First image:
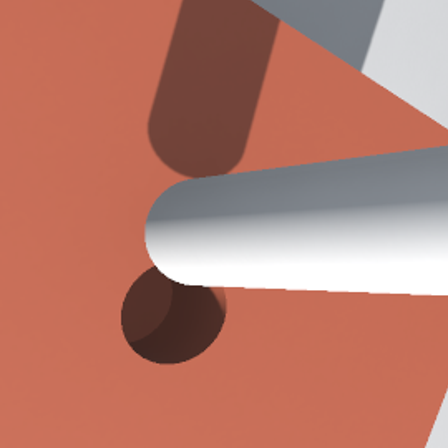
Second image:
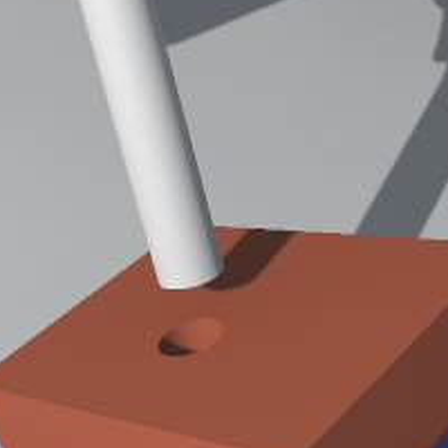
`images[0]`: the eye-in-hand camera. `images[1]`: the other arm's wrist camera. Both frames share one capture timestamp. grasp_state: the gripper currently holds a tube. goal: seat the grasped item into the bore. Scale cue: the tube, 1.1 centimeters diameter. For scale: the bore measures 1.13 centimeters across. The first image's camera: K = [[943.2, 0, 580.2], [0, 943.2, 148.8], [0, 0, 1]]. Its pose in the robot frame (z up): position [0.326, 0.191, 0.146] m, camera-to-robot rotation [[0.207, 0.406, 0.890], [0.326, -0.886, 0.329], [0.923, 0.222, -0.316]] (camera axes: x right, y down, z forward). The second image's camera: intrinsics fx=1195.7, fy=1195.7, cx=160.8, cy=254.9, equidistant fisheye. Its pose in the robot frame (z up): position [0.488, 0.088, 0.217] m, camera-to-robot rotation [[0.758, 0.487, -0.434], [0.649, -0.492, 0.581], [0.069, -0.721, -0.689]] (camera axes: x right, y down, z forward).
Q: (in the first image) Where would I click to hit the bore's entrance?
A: (175, 311)
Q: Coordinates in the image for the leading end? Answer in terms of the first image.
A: (199, 231)
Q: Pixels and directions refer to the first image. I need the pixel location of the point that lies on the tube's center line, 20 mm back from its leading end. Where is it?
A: (300, 226)
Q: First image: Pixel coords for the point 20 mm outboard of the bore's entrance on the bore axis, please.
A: (258, 335)
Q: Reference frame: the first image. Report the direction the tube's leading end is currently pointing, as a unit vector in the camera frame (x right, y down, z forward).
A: [-0.73, 0.08, 0.68]
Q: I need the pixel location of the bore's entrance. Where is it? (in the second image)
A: (191, 336)
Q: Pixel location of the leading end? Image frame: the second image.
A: (191, 274)
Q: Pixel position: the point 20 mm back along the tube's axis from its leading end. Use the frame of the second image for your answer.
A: (160, 160)
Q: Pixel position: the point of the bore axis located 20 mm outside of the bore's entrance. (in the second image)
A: (150, 226)
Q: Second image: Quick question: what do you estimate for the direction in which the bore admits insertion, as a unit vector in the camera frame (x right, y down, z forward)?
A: [0.32, 0.87, 0.38]
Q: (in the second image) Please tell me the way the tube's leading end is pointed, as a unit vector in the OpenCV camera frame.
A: [0.25, 0.91, 0.34]
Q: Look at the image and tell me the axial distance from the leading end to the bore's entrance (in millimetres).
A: 6.6
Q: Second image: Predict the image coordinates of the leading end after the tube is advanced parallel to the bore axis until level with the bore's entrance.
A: (203, 308)
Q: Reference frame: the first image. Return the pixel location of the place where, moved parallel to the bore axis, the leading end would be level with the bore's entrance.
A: (174, 228)
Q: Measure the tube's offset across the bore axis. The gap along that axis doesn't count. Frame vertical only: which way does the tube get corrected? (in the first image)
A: Toward the bottom
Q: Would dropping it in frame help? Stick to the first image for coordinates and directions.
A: Yes
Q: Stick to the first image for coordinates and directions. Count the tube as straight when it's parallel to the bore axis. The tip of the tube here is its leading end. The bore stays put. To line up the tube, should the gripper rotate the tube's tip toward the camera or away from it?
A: Rotate the tip 2° away from the camera.
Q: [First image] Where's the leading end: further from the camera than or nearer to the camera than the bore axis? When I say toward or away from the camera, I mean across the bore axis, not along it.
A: nearer
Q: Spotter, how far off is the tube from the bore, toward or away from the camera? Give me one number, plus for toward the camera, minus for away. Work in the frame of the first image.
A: +2.7 mm
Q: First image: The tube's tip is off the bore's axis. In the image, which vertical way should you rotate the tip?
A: Up
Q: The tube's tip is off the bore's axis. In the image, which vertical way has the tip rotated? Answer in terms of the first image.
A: Down
